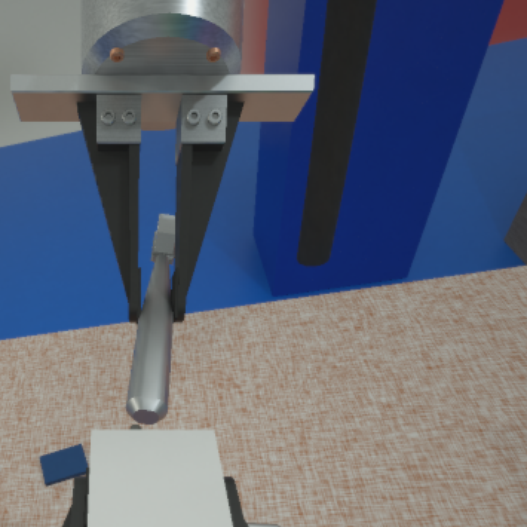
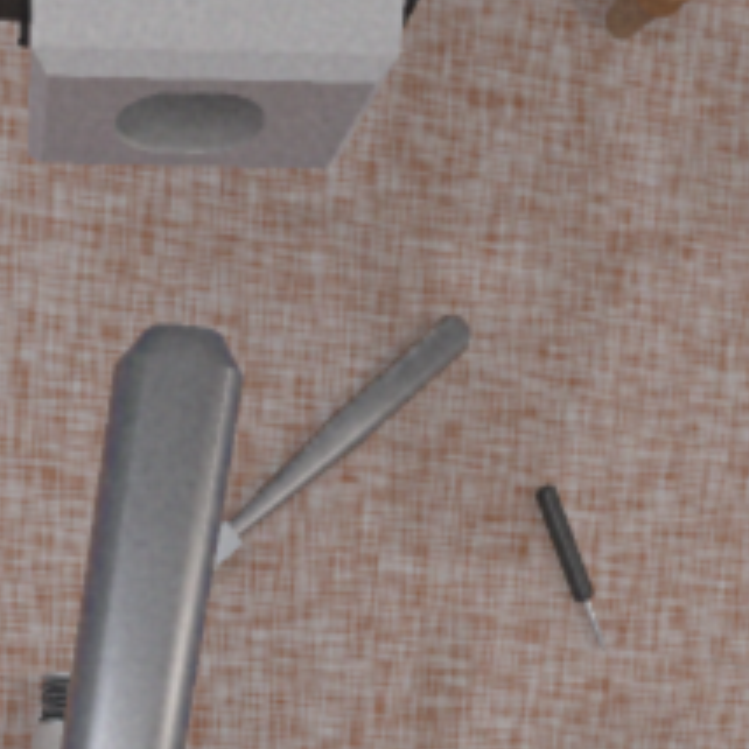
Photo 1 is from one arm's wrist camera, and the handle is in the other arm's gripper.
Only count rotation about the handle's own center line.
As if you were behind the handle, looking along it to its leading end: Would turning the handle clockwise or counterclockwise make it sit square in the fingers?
Clockwise
